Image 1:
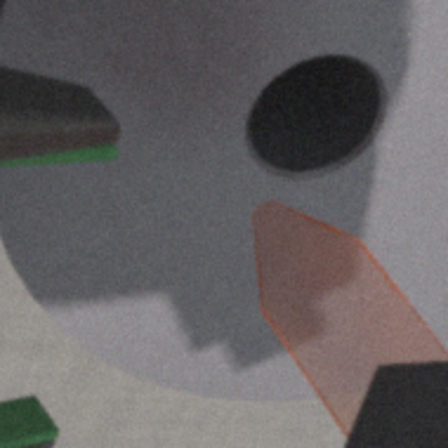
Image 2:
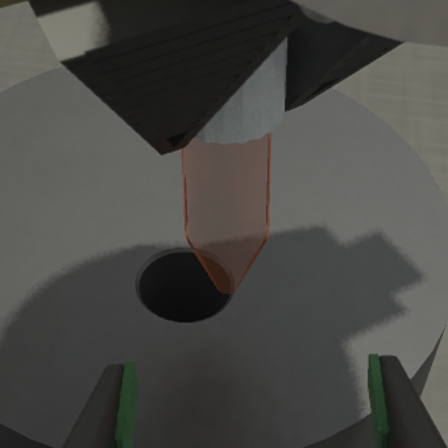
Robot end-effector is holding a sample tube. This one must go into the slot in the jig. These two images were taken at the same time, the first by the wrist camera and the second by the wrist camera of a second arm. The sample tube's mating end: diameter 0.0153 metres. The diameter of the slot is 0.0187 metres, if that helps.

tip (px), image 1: (265, 212)
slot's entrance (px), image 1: (317, 120)
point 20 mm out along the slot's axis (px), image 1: (374, 220)
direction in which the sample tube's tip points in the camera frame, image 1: [-0.51, -0.72, 0.48]
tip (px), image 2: (227, 287)
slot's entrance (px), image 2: (185, 283)
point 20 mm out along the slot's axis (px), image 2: (186, 215)
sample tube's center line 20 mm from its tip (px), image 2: (226, 204)
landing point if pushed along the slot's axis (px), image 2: (225, 317)
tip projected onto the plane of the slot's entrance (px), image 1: (242, 165)

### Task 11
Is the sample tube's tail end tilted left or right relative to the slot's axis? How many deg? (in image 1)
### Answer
7° right

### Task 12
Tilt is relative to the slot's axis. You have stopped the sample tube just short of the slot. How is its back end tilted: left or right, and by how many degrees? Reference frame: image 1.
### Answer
Right, 7°

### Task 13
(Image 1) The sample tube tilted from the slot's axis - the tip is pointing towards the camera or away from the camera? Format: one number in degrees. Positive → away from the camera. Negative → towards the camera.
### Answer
-2

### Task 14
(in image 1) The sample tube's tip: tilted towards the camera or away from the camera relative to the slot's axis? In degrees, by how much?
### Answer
2° towards

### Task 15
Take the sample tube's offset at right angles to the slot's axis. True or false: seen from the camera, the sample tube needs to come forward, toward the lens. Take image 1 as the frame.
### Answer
True

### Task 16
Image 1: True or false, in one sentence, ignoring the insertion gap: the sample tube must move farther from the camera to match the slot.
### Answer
False, it must not move farther from the camera.

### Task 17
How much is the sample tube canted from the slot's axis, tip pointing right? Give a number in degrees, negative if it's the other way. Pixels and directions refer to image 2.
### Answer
3

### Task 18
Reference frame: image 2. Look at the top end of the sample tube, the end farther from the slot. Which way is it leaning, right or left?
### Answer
Left

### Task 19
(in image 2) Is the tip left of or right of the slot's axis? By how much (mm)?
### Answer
8.3 mm right

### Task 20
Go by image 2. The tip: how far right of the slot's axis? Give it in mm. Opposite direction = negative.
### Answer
8.3
